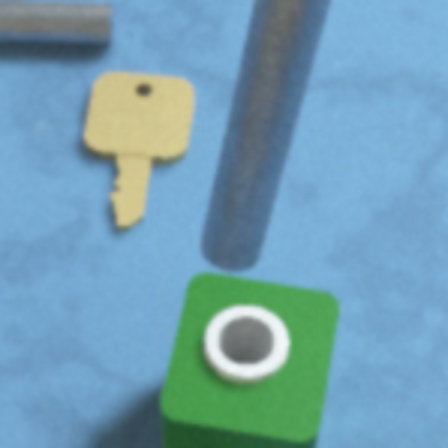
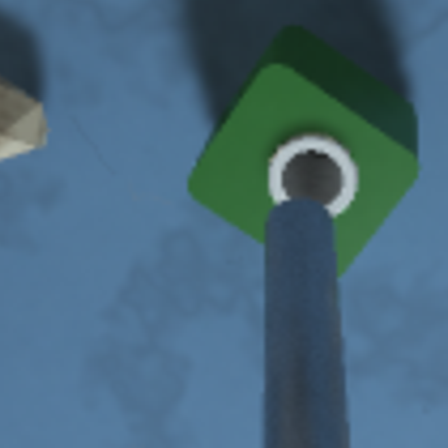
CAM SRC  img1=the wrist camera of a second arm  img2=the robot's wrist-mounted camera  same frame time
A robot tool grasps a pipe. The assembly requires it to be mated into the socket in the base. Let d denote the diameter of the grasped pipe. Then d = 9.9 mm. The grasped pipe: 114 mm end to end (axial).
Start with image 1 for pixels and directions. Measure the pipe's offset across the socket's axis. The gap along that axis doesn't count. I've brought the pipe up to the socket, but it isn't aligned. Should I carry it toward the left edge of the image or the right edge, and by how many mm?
The right edge, 3.4 mm
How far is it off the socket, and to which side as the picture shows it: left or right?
3.4 mm to the left
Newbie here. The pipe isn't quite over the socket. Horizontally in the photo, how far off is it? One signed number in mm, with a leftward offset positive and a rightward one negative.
+3.4 mm
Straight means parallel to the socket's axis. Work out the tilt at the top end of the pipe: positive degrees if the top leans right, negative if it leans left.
+9°
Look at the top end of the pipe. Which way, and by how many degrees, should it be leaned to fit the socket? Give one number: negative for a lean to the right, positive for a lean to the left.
+9°
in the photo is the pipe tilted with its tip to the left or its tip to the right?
left
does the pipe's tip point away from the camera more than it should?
no
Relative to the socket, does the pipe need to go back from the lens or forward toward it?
Back from the lens, 1.3 mm.
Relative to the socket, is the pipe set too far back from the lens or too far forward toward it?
Too far forward toward the lens, 1.3 mm.
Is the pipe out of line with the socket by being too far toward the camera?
Yes
